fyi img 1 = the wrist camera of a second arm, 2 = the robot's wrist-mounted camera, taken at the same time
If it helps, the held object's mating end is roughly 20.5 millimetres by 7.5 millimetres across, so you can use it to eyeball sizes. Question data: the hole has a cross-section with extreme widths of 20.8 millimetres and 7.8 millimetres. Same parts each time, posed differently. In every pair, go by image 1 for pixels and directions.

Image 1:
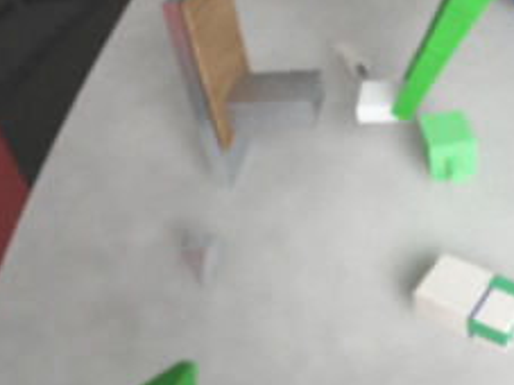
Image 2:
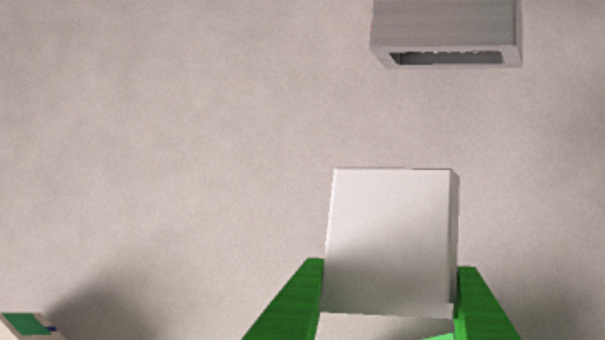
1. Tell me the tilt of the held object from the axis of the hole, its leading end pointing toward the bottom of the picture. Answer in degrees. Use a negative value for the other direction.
0.5

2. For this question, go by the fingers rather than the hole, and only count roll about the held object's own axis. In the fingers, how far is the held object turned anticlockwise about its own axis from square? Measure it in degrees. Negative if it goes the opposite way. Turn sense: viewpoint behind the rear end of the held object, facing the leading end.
15.1

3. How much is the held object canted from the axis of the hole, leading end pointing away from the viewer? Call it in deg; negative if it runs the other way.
0.0

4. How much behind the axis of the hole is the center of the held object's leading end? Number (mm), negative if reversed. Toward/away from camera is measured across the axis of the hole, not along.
-7.3

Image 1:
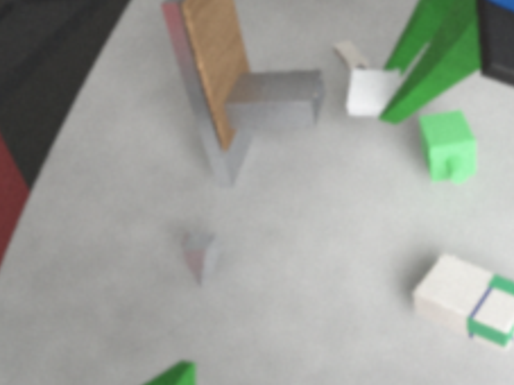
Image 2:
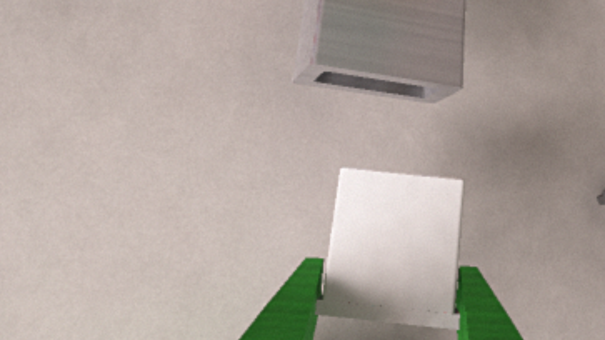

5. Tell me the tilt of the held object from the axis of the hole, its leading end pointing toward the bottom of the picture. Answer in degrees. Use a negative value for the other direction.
-5.3

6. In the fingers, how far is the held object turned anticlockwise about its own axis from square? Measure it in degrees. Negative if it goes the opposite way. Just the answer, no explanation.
2.5

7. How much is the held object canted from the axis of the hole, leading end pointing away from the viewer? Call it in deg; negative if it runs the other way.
-3.0

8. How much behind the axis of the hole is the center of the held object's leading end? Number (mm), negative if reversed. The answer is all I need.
6.4
